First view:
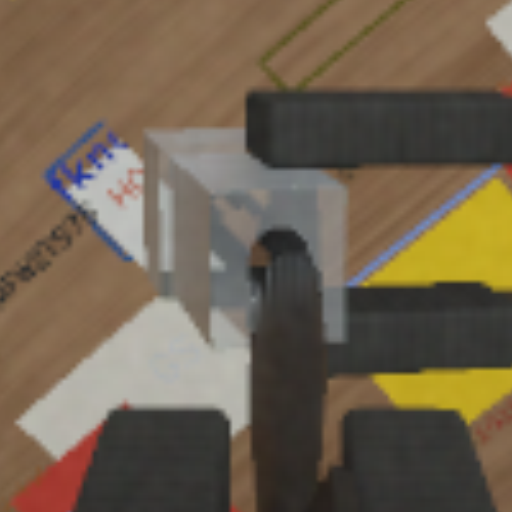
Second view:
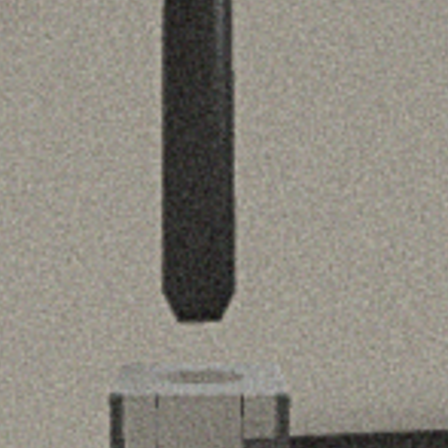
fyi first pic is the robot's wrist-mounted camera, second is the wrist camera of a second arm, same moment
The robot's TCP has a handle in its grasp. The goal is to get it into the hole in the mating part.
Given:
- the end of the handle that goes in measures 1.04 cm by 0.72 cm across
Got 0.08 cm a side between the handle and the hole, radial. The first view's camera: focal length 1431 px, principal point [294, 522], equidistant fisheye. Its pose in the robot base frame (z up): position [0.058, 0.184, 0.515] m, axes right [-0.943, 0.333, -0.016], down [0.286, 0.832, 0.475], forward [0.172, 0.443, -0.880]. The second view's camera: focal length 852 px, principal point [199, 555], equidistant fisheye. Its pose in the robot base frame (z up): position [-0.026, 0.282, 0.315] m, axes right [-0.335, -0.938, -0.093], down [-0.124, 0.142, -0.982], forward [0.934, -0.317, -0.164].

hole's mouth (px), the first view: [279, 268]
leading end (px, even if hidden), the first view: [287, 281]
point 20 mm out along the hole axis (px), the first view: [314, 302]
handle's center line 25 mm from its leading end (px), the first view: [287, 330]
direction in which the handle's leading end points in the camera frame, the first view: [-0.01, -0.40, 0.92]
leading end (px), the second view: [199, 321]
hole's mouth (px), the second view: [199, 376]
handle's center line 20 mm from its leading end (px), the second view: [198, 179]
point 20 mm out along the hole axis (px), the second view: [199, 230]
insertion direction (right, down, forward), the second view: [0.00, 0.91, 0.41]
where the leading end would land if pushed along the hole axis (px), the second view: [199, 375]
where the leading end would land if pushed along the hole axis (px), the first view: [274, 269]
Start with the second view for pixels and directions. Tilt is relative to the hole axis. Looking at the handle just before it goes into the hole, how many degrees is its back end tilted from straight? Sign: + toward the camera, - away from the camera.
-13°
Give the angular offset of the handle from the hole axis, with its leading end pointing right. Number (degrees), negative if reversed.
0
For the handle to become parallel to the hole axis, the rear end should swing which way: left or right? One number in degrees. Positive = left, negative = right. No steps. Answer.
0
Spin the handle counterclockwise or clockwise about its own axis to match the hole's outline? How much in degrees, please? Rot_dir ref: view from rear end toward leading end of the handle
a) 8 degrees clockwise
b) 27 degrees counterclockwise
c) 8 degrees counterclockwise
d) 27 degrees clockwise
b
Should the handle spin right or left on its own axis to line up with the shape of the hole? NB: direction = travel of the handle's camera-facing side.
right
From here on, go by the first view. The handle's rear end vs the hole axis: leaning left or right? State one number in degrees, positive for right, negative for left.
-13
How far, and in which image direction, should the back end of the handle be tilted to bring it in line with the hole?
13° to the right
